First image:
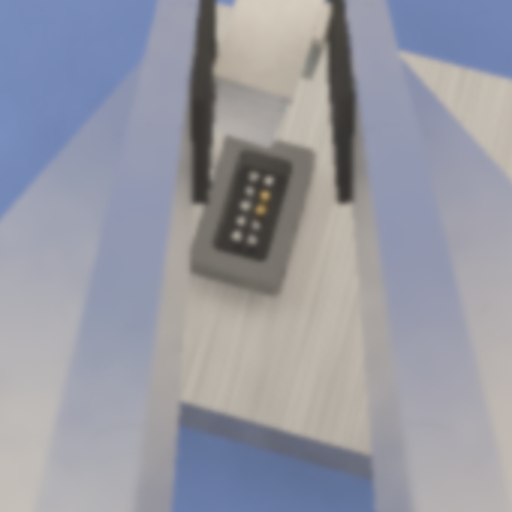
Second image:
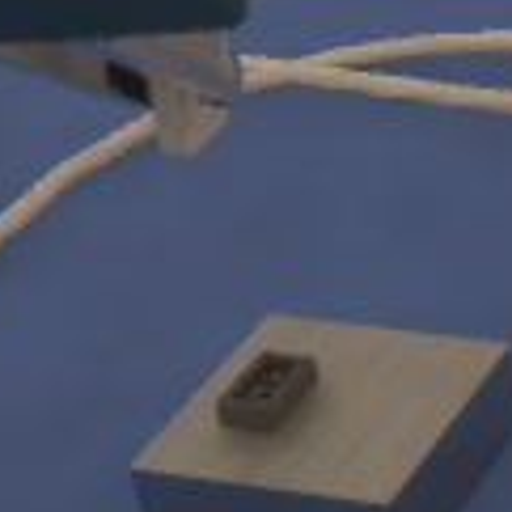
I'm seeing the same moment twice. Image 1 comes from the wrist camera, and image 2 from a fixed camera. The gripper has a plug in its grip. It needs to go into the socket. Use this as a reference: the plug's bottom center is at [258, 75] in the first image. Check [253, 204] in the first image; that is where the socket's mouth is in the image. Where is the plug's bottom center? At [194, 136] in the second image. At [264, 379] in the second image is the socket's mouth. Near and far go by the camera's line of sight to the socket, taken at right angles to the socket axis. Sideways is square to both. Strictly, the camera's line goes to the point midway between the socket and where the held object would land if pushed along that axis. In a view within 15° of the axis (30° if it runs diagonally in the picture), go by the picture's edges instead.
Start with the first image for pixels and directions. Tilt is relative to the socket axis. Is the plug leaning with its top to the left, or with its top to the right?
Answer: Top to the right
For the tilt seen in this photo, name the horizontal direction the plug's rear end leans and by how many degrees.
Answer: Right, 4.8°
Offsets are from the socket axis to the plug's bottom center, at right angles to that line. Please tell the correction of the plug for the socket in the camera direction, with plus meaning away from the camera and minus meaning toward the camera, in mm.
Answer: +5 mm
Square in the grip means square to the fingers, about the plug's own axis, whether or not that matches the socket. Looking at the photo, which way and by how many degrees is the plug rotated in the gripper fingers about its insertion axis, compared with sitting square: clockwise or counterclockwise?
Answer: clockwise, 16.6°
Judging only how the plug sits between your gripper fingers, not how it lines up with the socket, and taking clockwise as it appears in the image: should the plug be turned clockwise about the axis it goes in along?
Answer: No
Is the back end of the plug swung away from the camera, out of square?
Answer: No
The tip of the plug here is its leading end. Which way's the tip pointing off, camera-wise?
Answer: Away from the camera.
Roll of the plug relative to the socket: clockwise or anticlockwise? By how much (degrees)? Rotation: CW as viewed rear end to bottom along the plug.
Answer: Clockwise, 0.8°
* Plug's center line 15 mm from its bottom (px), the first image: [274, 19]
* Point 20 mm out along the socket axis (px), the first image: [253, 153]
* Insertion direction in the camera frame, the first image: [-0.03, 0.46, 0.89]
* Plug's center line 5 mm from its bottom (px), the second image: [190, 112]
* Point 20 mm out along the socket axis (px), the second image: [242, 292]
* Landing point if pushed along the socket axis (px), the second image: [260, 393]
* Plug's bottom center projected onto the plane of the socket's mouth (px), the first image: [254, 239]
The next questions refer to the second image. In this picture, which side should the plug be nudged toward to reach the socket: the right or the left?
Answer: It should be nudged toward the right.
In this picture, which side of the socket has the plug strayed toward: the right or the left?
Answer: It has strayed toward the left.
